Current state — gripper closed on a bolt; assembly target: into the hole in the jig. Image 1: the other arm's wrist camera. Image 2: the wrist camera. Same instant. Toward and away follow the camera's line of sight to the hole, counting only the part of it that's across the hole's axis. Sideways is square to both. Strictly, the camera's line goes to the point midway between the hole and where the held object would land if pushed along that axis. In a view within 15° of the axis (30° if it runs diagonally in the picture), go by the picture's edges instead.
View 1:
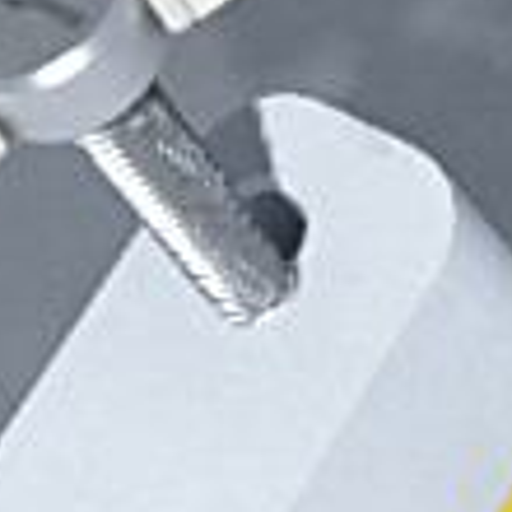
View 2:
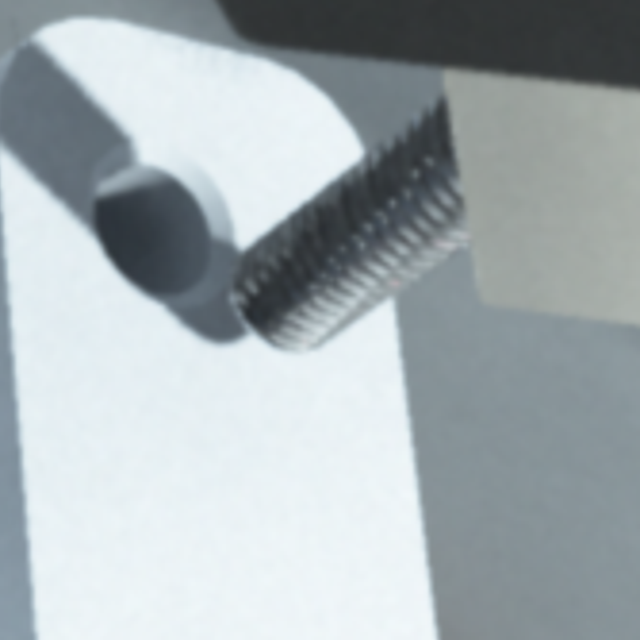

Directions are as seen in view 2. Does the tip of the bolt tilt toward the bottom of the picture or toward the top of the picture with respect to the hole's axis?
Down
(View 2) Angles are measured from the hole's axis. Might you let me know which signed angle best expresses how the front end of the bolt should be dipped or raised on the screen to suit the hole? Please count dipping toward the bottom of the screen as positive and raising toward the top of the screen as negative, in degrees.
-8°
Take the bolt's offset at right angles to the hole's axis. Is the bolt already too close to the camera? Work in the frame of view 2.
No
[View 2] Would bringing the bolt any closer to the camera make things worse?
No
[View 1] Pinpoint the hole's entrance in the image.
x=257, y=228
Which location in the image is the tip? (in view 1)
x=253, y=290
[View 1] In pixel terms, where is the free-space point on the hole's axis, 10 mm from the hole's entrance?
x=208, y=182
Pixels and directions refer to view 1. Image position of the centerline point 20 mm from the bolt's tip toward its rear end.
x=159, y=167
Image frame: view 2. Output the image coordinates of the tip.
x=278, y=301
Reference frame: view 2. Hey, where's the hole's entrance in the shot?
x=164, y=223
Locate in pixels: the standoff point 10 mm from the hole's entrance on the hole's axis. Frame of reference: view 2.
x=260, y=169
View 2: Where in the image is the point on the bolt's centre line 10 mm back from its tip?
x=373, y=231
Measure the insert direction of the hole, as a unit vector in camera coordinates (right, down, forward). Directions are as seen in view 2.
[-0.71, 0.25, 0.65]
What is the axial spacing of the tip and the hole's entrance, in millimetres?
3.4
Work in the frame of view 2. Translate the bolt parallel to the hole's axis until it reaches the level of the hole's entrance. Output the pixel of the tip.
x=246, y=316
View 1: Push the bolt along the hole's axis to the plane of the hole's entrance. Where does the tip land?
x=269, y=305
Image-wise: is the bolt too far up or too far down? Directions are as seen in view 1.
Too far down
